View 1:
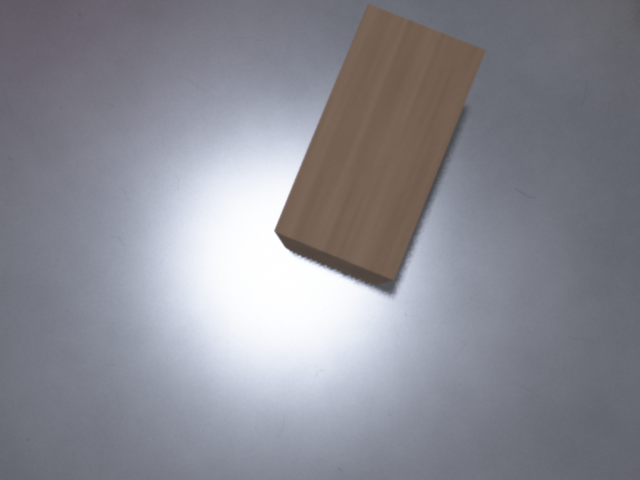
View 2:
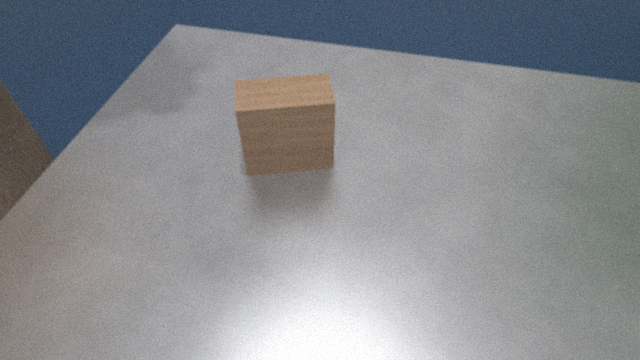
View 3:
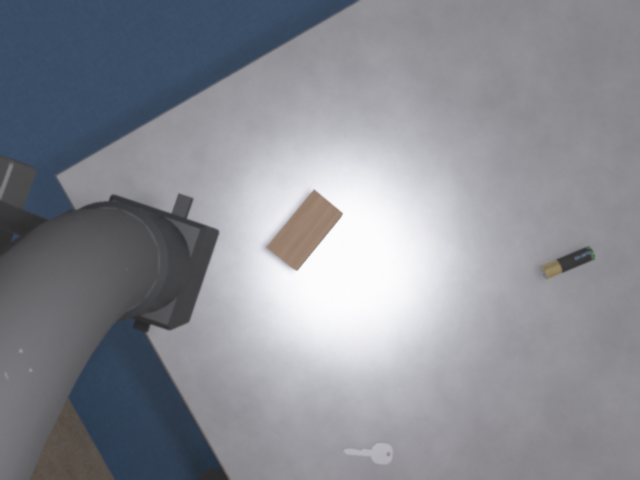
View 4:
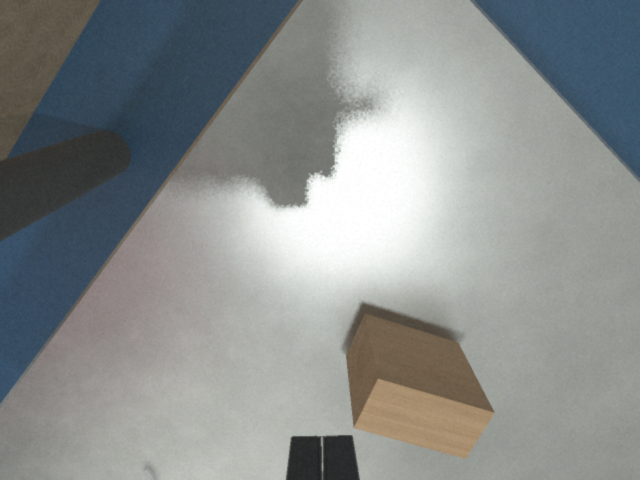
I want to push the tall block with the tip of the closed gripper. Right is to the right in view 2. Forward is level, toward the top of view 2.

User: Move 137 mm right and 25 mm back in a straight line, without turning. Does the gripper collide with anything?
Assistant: No.
